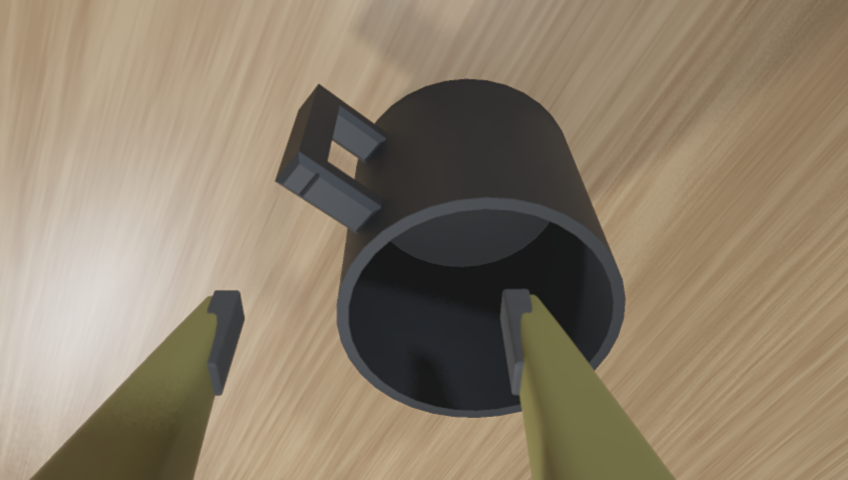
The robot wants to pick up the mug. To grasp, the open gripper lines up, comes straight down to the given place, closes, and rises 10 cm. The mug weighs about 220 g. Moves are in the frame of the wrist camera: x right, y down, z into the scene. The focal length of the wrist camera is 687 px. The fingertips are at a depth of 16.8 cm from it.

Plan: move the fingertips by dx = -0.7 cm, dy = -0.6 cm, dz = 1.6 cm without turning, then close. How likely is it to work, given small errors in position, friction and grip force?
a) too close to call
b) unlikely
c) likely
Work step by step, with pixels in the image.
Open fingertips: (234, 275) and (470, 275)
Their height above the table: 8.8 cm
Way in: clear.
Between the pads: nothing. They close 0.6 cm short of it.
Answer: b
